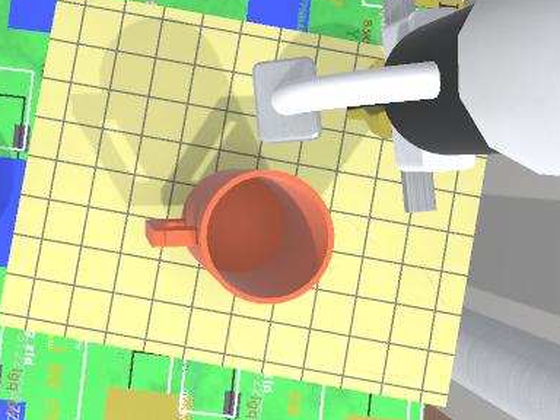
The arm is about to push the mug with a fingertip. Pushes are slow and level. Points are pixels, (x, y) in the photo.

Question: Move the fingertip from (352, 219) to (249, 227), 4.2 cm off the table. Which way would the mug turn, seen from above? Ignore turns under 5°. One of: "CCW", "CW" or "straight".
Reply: straight
